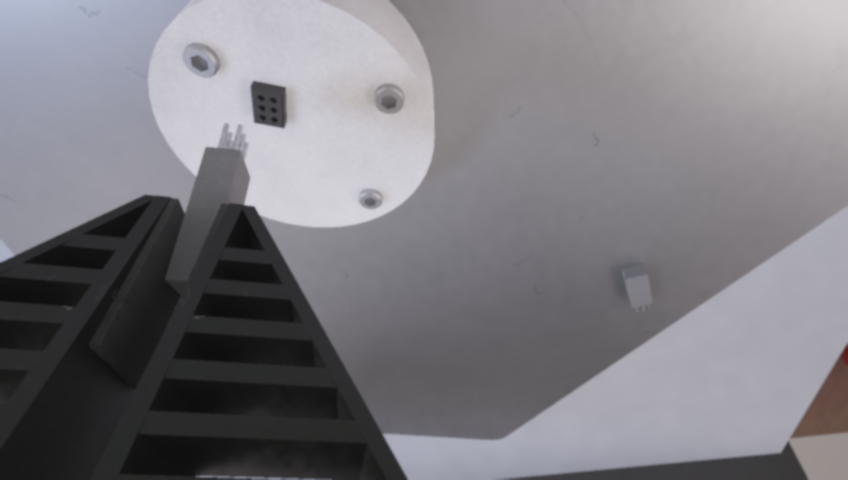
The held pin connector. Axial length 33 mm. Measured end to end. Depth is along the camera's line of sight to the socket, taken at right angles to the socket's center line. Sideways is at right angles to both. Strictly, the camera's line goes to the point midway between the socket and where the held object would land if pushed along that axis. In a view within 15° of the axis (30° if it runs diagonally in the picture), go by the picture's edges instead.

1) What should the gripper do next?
Tilt the held pin connector's back end 7° to the left and 10° toward the viewer, pivoting on its leading end. Roll it 4° clockwise, as seen from its back end. Move the held pin connector 3.5 mm to the right and 0.6 mm away from the viewer. Then push it straight in.
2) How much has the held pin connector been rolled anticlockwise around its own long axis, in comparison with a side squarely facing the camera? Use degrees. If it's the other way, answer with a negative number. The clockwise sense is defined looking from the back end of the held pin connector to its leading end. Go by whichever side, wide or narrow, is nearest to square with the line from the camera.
21
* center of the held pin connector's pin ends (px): (236, 134)
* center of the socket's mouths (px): (267, 109)
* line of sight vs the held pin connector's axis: 52°
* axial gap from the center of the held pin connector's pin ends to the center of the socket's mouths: 12.3 mm
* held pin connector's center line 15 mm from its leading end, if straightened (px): (212, 185)
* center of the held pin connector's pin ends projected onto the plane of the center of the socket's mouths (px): (253, 99)
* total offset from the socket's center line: 3.5 mm
